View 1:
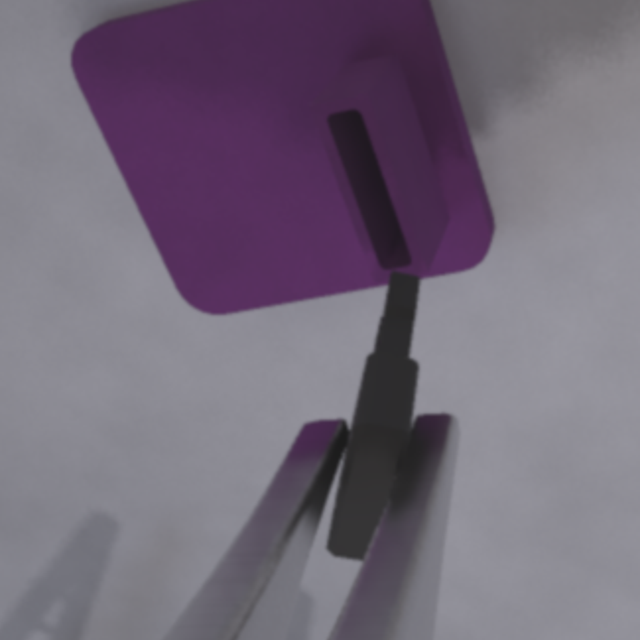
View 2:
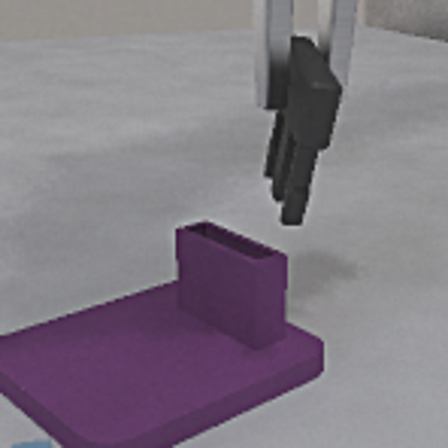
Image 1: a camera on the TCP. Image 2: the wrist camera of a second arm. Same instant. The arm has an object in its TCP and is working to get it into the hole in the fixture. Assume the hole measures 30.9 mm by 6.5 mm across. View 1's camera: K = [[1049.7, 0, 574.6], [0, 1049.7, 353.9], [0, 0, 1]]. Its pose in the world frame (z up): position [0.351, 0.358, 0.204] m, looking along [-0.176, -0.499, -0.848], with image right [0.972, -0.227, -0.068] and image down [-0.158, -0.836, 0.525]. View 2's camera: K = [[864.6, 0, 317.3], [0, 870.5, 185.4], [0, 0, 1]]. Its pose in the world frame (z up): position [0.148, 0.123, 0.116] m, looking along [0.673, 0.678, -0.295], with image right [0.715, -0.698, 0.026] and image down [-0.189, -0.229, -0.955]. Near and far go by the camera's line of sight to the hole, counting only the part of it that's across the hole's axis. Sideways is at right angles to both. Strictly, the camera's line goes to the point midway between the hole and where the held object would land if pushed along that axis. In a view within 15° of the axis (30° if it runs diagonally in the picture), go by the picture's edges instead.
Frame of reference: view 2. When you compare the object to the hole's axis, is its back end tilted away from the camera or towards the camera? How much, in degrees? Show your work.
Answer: If it were straight, the object would be seen about 72° from end-on
It's seen about 63° from end-on
Its back end leans 72 - 63 = 9° towards the camera, so its leading end points away from the camera
So: towards, 9°
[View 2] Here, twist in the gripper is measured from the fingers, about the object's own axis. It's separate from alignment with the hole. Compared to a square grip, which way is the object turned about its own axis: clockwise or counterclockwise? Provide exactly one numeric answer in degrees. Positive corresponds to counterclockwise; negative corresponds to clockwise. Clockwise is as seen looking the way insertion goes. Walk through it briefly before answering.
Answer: Across its leading end, its midline runs from (271, 197) to (291, 199)
Square in the fingers, that would run from (273, 199) to (289, 197)
So it's rolled about 23° clockwise
So: -23
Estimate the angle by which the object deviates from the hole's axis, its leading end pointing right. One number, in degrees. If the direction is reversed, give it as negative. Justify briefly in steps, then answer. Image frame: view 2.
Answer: Leading end at (281, 198)
30 mm back along its center line: (305, 88)
If it were straight, that would be at (283, 80)
The difference has a component of 21.5 px right
At about 4.14 px/mm, that's 21.5 / 4.14 = 5.2 mm
Its back end leans asin(5.2 / 30) = 10° that way, so its leading end points left
So: -10
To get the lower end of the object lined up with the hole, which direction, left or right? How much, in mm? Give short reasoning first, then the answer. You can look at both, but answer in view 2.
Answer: Leading end at (281, 198), hole at (229, 241)
Gap along the axis ≈ 16.7 mm
Pushed straight in, it lands at (280, 259)
Its miss has a component of 51.4 px right
Scale that way ≈ 3.76 px/mm
Offset = 51.4 / 3.76 = 13.7 mm
So: left, 13.7 mm
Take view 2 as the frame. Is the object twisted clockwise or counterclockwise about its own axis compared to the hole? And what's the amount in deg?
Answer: clockwise, 30°
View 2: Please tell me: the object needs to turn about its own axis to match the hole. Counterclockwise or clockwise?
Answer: counterclockwise
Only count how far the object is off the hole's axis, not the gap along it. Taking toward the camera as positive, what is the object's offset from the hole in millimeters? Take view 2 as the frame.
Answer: 13.6 mm
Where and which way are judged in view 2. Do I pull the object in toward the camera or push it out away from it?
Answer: Push it out away from the camera, 13.6 mm.
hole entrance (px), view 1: (371, 193)
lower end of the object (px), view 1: (392, 328)
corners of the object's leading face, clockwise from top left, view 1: (391, 270), (421, 276), (394, 381), (366, 376)
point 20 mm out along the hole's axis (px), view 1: (342, 241)
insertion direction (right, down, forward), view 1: [0.07, -0.53, 0.85]
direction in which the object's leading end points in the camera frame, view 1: [-0.01, -0.71, 0.71]
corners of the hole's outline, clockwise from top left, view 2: (186, 228), (204, 223), (275, 254), (257, 260)
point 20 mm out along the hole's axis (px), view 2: (229, 170)
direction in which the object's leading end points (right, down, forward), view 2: [-0.21, 0.88, 0.43]
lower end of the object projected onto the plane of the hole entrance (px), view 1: (411, 284)
